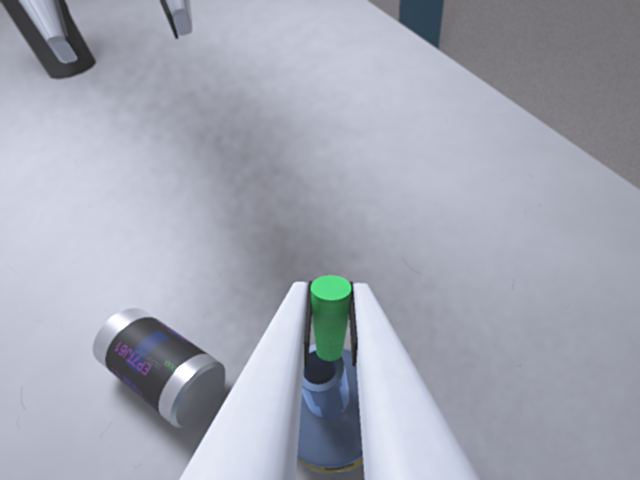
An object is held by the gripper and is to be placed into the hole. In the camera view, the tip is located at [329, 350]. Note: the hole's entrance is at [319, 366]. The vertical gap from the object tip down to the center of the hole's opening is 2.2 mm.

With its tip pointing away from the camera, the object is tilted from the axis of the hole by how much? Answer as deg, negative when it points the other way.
-17
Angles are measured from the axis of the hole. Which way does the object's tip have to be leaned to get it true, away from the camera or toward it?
Away
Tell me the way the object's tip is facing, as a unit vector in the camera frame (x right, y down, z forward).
[0.00, 0.87, 0.50]
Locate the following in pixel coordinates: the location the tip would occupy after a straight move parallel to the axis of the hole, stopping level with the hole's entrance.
[330, 352]
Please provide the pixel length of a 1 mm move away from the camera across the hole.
2.2
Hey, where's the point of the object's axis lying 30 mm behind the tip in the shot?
[330, 296]
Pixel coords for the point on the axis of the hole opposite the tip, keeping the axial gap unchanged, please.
[318, 364]
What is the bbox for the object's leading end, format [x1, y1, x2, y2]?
[316, 340, 342, 360]
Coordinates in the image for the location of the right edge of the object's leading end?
[342, 348]
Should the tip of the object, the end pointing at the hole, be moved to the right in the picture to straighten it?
Yes
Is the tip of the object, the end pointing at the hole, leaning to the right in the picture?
No
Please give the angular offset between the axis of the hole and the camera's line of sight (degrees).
24 deg
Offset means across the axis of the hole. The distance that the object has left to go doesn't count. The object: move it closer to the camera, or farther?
Closer
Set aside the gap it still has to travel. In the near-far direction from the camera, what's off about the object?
It's too far from the camera.
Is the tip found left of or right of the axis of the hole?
right
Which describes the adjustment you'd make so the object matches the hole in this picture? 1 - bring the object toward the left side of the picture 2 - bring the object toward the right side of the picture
1
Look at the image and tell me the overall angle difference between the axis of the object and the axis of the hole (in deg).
20 deg
